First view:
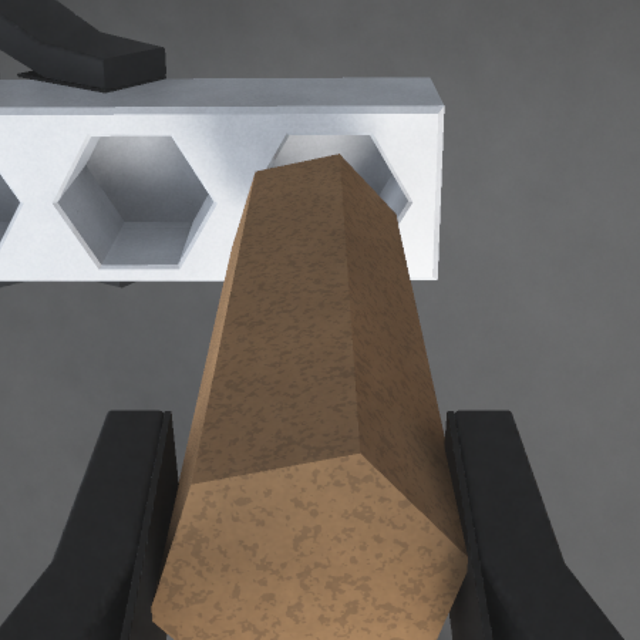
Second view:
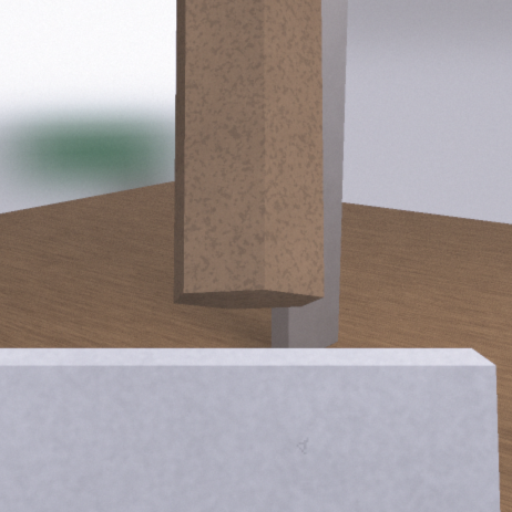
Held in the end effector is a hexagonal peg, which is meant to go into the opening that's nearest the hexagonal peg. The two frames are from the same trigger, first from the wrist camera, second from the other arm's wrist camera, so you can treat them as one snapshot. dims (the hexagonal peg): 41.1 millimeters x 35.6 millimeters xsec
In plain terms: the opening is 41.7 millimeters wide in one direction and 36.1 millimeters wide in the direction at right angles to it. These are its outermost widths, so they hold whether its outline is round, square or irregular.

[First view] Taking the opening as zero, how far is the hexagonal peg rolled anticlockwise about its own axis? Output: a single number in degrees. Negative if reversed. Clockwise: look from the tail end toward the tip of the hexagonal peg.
+12

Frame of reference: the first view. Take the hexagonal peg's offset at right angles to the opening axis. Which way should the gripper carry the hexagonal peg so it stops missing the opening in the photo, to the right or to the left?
It should carry it to the right.
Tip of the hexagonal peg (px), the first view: (313, 231)
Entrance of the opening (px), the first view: (329, 202)
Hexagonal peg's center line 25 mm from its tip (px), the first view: (312, 270)
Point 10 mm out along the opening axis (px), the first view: (330, 215)
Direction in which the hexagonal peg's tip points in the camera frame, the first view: [0.01, -0.33, 0.94]
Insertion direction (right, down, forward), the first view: [0.01, -0.33, 0.94]
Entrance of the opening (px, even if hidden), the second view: (245, 381)
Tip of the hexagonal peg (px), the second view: (246, 300)
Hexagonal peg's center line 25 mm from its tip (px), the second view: (246, 206)
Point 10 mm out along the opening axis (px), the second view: (245, 343)
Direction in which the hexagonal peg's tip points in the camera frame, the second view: [0.00, 1.00, -0.09]
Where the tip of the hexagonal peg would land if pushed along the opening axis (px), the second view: (246, 381)
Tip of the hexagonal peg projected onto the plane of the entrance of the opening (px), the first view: (313, 203)
